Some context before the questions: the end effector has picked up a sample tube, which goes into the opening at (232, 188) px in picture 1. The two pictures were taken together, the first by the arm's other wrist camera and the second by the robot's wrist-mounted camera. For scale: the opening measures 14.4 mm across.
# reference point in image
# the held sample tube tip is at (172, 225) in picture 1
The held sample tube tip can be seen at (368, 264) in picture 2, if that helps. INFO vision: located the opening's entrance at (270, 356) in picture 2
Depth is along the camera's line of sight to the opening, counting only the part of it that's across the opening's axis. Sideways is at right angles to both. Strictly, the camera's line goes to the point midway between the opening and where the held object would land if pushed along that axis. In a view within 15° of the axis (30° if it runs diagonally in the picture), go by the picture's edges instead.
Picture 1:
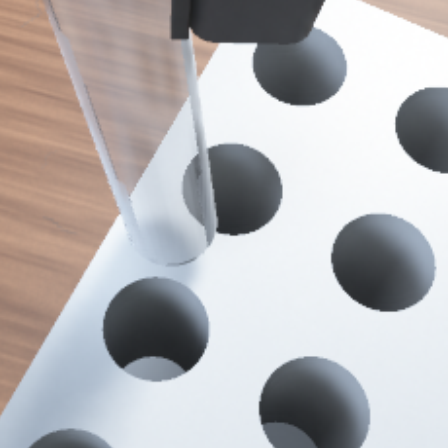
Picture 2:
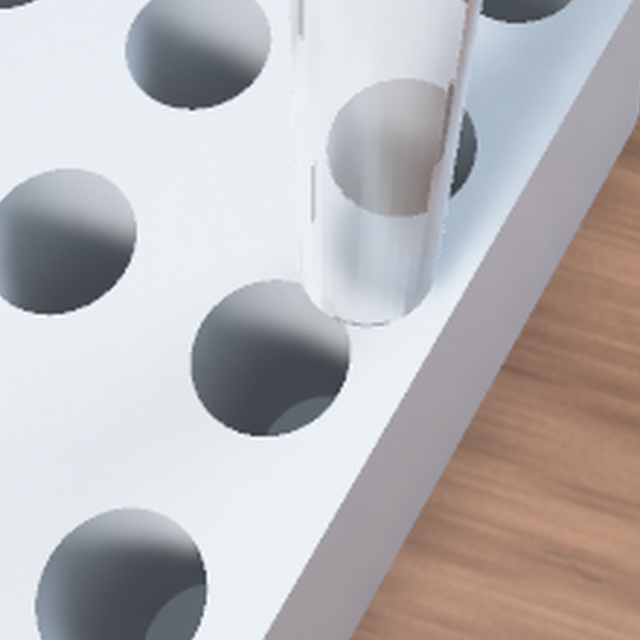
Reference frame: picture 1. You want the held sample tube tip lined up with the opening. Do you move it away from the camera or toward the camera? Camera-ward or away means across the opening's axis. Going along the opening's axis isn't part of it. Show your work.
Picture 1: leading end at (172, 225), opening at (232, 188)
Picture 2: leading end at (368, 264), opening at (270, 356)
Let g be the gap along the axis, d the offset away from picture 1's camera, and s the offset to the right in picture 1
s ≈ -7.6 mm
In picture 1 it looks -6.5 mm out along the axis: 0.41 g + 0.91 d + 0.05 s = -6.5
In picture 2 it looks 3.1 mm out along the axis: 0.31 g - 0.75 d + 0.59 s = 3.1
Solving: g = 3.9 mm, d = -8.5 mm
Final answer: away
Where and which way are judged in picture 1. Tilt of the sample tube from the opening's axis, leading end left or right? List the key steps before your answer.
Leading end at (172, 225)
50 mm back along its center line: (128, 47)
If it were straight, that would be at (185, 32)
The difference has a component of 54.6 px left
At about 10.43 px/mm, that's 54.6 / 10.43 = 5.2 mm
Its top leans asin(5.2 / 50) = 6° that way, so its leading end points right
Final answer: right
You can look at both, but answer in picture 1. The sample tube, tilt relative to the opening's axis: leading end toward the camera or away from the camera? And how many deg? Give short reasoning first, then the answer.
If it were straight, the sample tube would be seen about 22° from end-on
It's seen about 20° from end-on
Its top leans 22 - 20 = 2° toward the camera, so its leading end points away from the camera
Final answer: away, 2°
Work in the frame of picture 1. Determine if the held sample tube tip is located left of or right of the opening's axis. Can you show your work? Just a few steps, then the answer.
Leading end at (172, 225), opening at (232, 188)
Gap along the axis ≈ 4.0 mm
Pushed straight in, it lands at (171, 235)
Its miss has a component of 54.0 px left
Scale that way ≈ 7.08 px/mm
Offset = 54.0 / 7.08 = 7.6 mm
Final answer: left
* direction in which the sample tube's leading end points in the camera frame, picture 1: [0.11, 0.43, 0.90]
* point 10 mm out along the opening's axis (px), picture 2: (253, 323)
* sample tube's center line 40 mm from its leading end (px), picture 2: (381, 55)
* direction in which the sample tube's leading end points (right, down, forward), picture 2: [-0.11, 0.48, 0.87]
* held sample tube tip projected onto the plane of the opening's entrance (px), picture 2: (371, 278)
